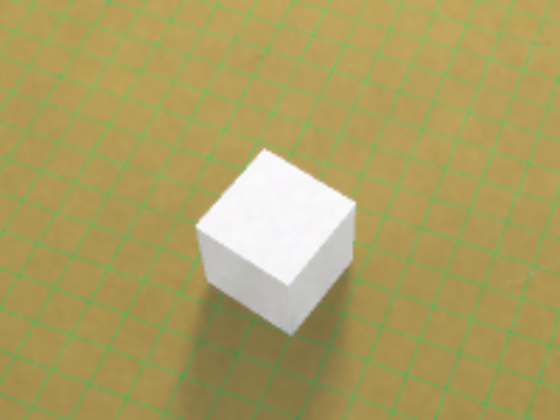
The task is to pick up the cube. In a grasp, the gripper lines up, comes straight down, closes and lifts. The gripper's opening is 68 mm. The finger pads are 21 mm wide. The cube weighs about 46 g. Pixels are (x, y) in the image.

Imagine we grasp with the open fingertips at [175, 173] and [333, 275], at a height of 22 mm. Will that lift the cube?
Yes.
